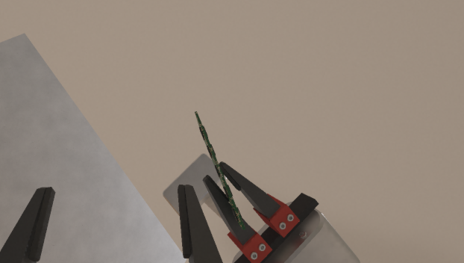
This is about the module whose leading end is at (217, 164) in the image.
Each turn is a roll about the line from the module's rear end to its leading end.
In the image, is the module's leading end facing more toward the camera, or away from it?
Toward
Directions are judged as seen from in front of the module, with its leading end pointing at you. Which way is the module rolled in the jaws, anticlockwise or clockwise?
Clockwise
